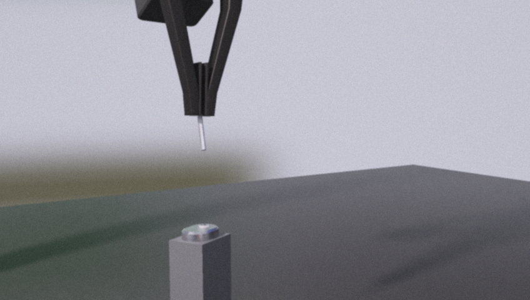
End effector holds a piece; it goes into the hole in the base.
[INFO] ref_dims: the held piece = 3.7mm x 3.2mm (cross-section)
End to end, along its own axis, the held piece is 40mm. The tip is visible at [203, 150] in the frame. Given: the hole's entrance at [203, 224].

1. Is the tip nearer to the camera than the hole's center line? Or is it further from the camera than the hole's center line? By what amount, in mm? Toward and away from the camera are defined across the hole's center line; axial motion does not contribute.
Can't tell exactly from this view: probably between 7.0 mm nearer and 7.0 mm further. I'd look again from closer, or from another side.
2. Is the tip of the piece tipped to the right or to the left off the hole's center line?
Right
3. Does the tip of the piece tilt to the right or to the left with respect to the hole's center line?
Right
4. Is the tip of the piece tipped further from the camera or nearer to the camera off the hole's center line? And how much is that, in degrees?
Can't tell exactly from this view: probably between 40° nearer and 8° nearer. I'd look again from closer, or from another side.
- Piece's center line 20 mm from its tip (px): [200, 122]
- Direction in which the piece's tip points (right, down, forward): [0.13, 0.98, -0.16]
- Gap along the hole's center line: 52.9 mm
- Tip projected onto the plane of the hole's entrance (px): [204, 223]
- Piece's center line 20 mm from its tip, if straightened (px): [203, 122]
